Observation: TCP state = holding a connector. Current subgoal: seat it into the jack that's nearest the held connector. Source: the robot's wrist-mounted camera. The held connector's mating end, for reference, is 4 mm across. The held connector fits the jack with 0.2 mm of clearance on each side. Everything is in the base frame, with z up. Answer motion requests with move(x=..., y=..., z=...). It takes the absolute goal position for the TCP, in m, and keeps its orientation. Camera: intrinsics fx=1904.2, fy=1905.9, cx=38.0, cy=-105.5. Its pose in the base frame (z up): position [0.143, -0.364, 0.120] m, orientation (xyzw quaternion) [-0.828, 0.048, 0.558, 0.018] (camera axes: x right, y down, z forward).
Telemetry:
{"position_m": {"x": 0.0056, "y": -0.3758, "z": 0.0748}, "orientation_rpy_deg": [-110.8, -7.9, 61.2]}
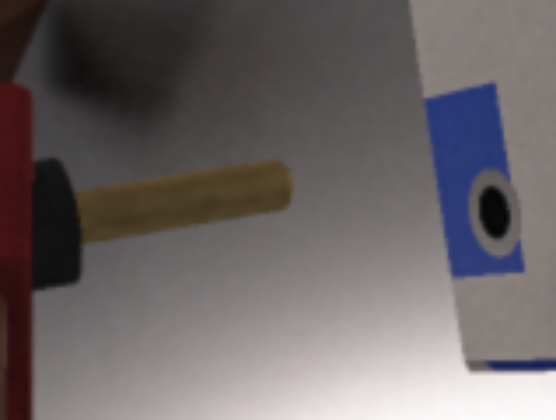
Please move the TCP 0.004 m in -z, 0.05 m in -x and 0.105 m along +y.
move(x=-0.0444, y=-0.2708, z=0.0708)
